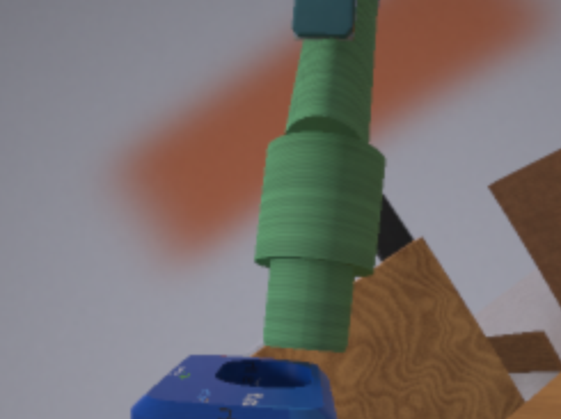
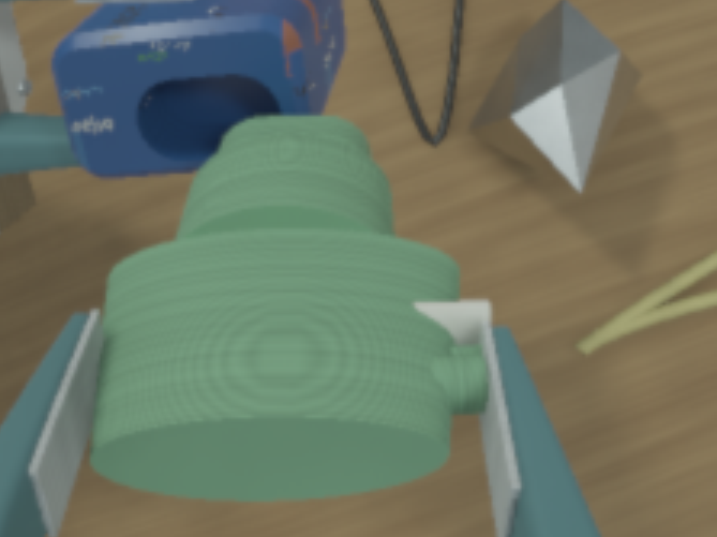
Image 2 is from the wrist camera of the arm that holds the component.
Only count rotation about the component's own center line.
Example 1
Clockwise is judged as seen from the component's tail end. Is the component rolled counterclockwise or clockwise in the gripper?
Counterclockwise
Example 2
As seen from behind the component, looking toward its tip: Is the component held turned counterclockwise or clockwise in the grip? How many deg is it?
3.1° counterclockwise
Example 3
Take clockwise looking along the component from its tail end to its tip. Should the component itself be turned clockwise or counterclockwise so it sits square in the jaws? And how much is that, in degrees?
3.1° clockwise
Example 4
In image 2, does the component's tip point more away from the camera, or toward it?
Away
